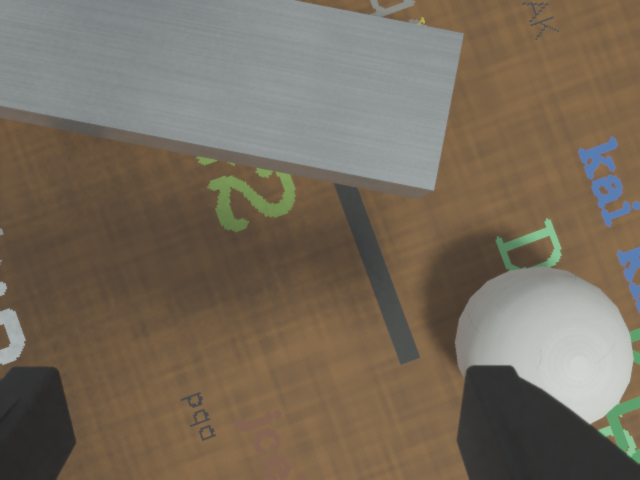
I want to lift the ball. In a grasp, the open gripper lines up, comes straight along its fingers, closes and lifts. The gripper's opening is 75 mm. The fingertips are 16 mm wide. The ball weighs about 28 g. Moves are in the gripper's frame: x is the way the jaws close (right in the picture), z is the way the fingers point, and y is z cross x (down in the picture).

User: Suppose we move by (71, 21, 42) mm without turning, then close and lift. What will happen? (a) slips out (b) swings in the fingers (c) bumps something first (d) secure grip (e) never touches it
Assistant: d

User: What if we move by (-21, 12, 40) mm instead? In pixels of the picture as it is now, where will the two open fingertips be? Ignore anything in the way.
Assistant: (64, 339) and (342, 339)
